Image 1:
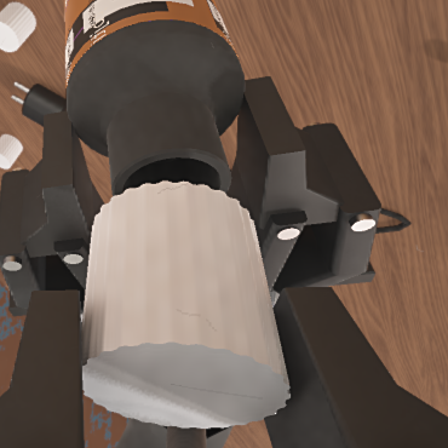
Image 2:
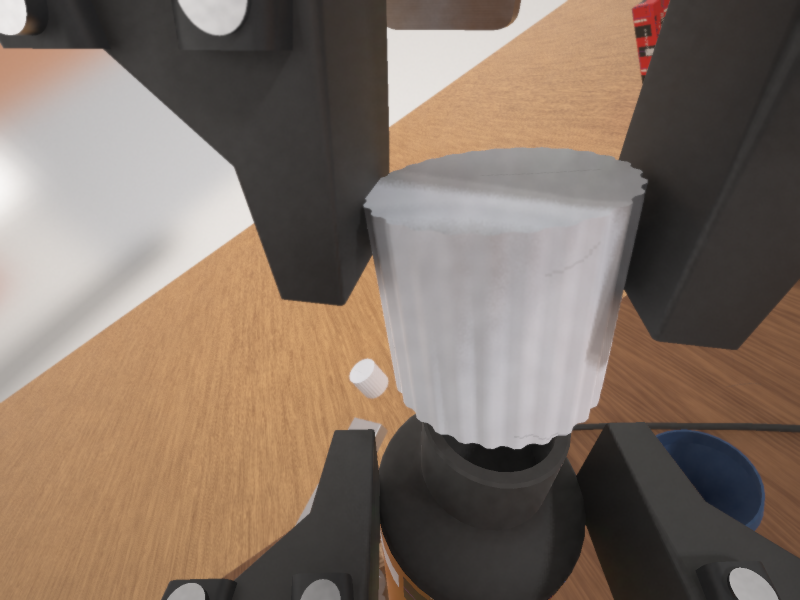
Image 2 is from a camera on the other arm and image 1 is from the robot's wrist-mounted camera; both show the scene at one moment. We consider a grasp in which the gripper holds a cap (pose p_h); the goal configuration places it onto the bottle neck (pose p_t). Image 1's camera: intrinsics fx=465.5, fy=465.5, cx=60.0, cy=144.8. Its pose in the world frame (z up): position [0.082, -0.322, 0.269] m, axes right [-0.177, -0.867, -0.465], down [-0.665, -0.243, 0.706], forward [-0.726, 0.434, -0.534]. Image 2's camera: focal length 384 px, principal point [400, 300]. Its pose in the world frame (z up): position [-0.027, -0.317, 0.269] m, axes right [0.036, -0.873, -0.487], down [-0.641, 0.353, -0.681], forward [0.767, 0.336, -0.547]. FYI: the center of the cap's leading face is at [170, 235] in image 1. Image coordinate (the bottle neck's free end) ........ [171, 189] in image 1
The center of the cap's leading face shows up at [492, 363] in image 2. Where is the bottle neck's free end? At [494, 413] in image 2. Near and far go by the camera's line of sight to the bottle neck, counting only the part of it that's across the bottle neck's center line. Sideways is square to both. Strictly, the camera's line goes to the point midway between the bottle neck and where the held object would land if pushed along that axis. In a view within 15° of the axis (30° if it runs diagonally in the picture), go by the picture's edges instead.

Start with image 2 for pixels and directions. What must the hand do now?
Swing the cap's back end 8 deg right and 4 deg to the near side, pivoting on its leading end. Shift the cap 1.9 mm right. Then guide it straight on.

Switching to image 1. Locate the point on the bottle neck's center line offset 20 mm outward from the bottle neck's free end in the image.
[190, 289]

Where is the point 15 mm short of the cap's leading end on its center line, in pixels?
[174, 316]

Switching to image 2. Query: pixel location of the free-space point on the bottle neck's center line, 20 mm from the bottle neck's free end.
[518, 318]

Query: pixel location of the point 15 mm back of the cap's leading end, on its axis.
[492, 269]

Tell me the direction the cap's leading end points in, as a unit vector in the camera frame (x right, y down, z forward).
[0.13, 0.83, 0.54]

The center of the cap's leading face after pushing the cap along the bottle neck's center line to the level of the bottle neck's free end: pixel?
[483, 408]

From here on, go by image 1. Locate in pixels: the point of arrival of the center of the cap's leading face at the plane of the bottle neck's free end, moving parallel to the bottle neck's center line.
[161, 187]

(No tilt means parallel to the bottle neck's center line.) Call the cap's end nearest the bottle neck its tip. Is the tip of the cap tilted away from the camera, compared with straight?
Yes

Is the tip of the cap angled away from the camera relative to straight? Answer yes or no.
yes

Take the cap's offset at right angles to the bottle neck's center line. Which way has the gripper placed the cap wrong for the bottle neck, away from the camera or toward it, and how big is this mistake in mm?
Toward the camera, 1.1 mm.

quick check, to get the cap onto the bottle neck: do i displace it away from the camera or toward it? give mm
away from the camera, 1.1 mm
